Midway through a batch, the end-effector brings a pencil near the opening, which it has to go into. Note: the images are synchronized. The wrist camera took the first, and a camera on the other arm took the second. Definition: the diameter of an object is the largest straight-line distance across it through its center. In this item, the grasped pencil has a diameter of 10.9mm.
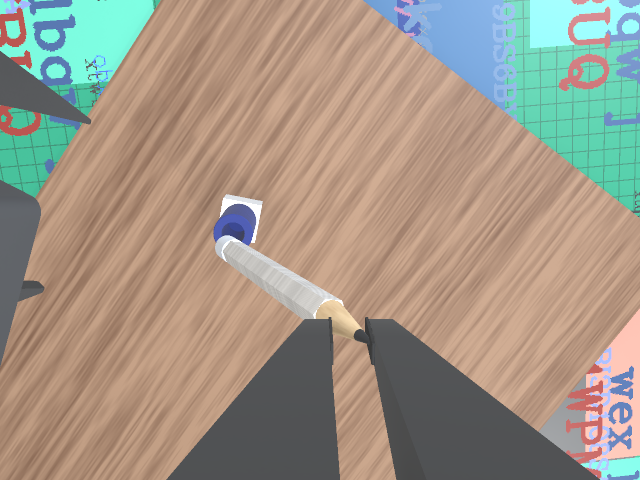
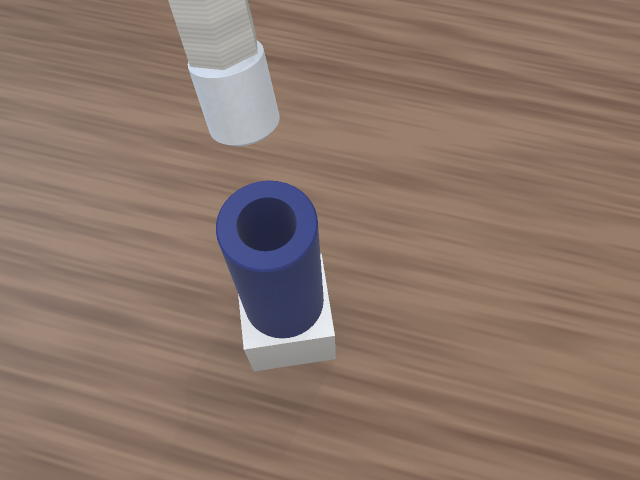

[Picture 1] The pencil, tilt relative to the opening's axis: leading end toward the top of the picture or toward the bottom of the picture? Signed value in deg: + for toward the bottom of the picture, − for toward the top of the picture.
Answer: 0
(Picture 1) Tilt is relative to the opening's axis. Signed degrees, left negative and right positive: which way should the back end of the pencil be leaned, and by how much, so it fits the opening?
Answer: -21°
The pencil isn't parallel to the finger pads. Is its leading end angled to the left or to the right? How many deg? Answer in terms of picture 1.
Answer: 24° left
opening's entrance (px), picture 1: [233, 233]
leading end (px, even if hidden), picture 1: [226, 246]
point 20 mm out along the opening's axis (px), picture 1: [229, 241]
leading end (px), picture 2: [246, 128]
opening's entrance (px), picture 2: [266, 223]
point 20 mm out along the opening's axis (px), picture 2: [254, 170]
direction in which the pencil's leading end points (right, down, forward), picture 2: [0.16, 0.70, 0.70]
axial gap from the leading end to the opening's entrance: 33 mm
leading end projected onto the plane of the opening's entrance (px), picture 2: [267, 225]
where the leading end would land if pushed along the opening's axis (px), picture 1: [232, 233]
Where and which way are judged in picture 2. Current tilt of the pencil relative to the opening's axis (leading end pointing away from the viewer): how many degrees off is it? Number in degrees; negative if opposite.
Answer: -21
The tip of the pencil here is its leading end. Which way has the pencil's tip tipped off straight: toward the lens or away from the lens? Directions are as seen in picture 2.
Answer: Toward the lens, by 21°.
